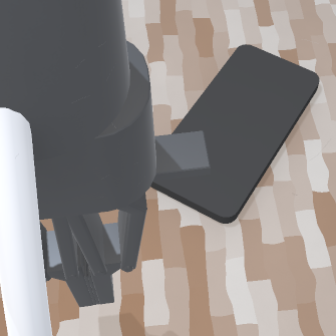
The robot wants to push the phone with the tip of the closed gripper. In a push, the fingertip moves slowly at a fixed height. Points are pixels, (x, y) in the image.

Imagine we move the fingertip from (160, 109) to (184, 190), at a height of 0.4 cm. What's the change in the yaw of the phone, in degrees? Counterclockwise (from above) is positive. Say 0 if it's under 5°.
24
